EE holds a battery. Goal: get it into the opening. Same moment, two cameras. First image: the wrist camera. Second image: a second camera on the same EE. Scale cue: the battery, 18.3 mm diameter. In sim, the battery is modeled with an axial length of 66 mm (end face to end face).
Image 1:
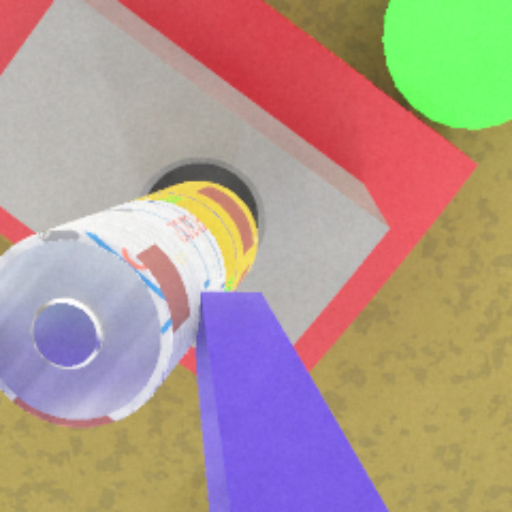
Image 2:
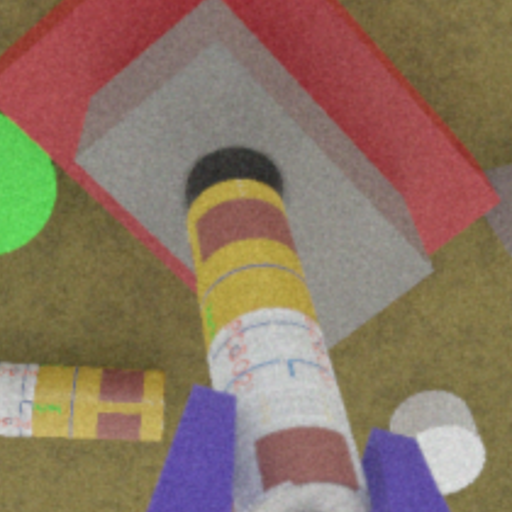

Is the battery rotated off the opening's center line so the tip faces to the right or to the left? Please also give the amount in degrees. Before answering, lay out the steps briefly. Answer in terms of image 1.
Tip at [198, 239]
50 mm back along its center line: [113, 300]
If it were straight, that would be at [180, 373]
The difference has a component of 75.8 px to the left
At about 9.74 px/mm, that's 75.8 / 9.74 = 7.8 mm
Its tail end leans asin(7.8 / 50) = 9° that way, so its tip points to the right
Answer: right, 9 degrees
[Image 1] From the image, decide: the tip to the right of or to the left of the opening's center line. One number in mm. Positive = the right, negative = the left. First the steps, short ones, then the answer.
Tip at [198, 239], opening at [199, 221]
Gap along the axis ≈ 10.1 mm
Pushed straight in, it lands at [201, 222]
Its miss has a component of 1.4 px to the right
Scale that way ≈ 6.11 px/mm
Offset = 1.4 / 6.11 = 0.2 mm
Answer: 0.2
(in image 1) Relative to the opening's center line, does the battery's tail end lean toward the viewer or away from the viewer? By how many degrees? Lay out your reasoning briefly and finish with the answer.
Tip at [198, 239]
50 mm back along its center line: [113, 300]
If it were straight, that would be at [180, 373]
The difference has a component of 59.0 px toward the viewer
At about 8.8 px/mm, that's 59.0 / 8.8 = 6.7 mm
Its tail end leans asin(6.7 / 50) = 8° that way, so its tip points away from the viewer
Answer: toward, 8 degrees
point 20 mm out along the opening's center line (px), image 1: [194, 258]
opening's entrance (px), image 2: [234, 194]
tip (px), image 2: [235, 218]
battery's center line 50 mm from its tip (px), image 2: [285, 434]
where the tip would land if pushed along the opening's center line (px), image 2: [233, 193]
